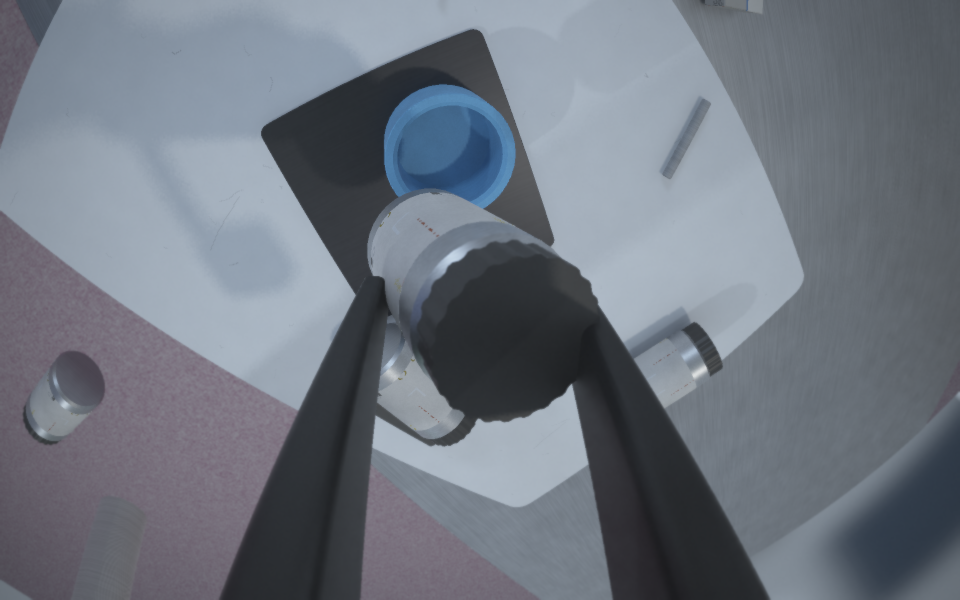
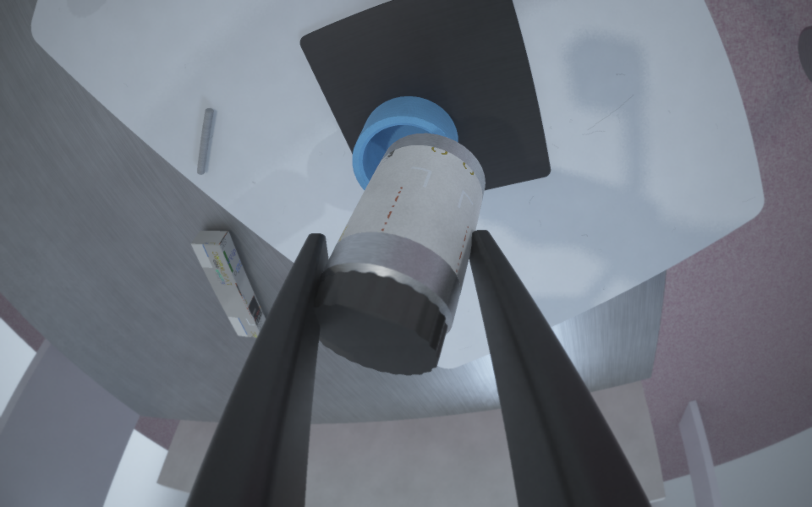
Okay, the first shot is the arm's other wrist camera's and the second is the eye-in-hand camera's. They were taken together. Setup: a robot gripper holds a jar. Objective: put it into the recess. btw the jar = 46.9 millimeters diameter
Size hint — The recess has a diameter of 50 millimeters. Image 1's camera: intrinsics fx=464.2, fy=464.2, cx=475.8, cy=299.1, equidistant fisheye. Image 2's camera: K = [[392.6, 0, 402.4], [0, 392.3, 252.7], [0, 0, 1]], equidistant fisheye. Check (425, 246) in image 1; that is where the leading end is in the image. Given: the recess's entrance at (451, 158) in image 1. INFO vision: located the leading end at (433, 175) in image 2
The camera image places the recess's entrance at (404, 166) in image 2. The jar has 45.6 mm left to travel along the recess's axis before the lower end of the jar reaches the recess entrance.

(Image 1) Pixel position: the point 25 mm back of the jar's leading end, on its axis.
(444, 266)
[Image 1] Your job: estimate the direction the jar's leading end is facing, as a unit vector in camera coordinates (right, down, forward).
[-0.36, -0.37, 0.85]
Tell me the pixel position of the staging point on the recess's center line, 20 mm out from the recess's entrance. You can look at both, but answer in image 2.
(401, 184)
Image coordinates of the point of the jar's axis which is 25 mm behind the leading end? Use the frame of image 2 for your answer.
(419, 213)
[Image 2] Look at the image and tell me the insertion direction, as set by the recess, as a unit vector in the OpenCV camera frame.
[0.10, -0.66, 0.74]
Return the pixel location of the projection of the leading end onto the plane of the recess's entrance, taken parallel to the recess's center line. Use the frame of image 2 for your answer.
(436, 133)
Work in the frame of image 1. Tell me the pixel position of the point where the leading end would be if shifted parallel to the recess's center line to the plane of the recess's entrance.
(416, 204)
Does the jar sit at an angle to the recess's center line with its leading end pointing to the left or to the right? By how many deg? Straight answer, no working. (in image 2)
10 degrees right
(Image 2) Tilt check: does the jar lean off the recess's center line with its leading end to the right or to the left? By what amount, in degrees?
10 degrees right
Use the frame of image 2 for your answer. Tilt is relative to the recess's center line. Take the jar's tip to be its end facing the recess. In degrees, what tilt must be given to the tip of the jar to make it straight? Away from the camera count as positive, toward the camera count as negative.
+11°
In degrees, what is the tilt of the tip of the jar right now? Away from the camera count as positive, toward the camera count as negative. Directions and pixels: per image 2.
-11°
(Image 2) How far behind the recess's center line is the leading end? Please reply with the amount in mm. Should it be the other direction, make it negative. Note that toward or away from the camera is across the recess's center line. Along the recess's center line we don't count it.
-23.3
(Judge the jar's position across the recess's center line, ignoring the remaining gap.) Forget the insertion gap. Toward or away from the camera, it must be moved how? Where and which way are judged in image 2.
Away from the camera
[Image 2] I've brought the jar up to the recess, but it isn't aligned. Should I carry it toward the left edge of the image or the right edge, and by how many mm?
The left edge, 14.8 mm
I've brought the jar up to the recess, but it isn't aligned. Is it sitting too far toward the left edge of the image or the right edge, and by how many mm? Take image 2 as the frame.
The right edge, 14.8 mm
